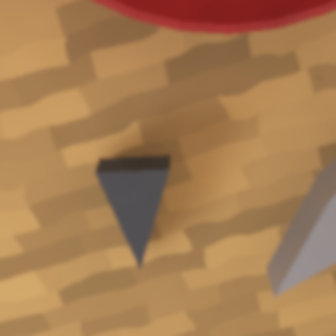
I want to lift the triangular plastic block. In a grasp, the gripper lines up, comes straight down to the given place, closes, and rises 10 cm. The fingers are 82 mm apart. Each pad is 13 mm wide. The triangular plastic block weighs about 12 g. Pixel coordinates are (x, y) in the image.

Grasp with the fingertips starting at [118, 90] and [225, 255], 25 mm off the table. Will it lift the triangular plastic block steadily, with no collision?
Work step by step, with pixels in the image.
Way in: clear.
Between the pads: nothing. They close 6 mm short of it.
Answer: No.
